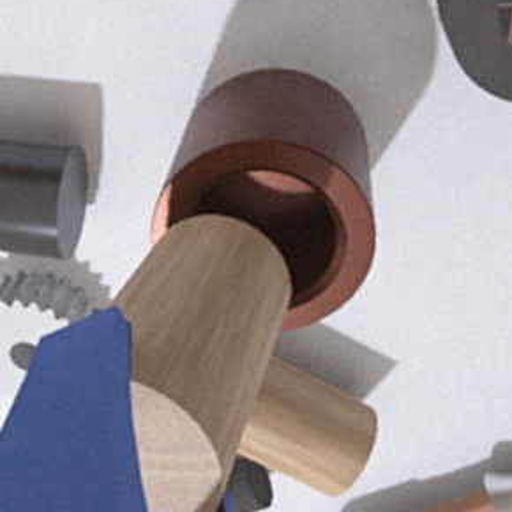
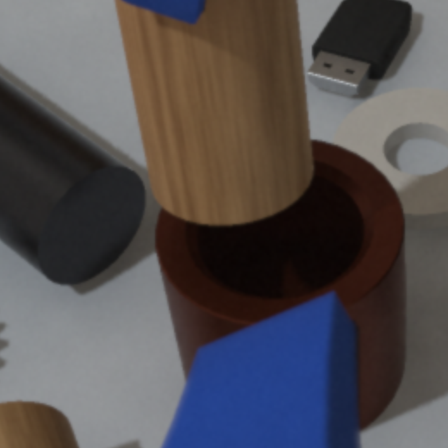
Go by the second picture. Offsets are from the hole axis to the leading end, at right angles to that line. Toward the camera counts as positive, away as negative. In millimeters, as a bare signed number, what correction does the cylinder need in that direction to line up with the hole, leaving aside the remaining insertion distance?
3.8
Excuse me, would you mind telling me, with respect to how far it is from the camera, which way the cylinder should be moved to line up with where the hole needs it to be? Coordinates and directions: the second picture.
Nearer the camera
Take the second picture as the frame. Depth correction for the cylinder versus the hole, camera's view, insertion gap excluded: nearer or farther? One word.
nearer
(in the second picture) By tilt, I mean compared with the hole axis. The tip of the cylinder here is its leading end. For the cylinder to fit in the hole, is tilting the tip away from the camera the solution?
Yes
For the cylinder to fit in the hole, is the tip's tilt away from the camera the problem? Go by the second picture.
No
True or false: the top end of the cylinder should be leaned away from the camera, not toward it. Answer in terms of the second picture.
False
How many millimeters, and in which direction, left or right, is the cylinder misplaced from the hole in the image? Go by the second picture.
7.7 mm, left
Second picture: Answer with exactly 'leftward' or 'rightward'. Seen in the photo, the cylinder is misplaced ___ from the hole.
leftward
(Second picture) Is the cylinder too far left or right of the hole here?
left
